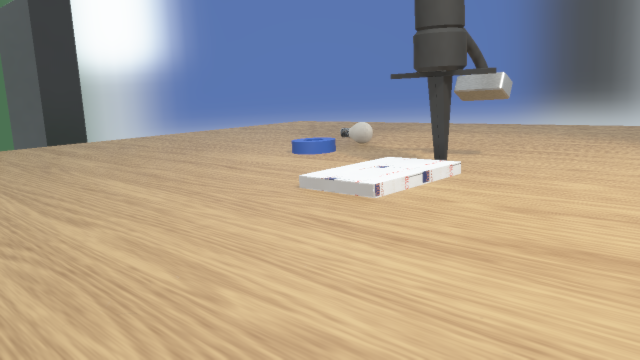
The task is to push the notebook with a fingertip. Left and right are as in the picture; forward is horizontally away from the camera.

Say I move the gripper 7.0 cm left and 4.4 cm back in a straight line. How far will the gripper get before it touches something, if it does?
About 2.2 cm
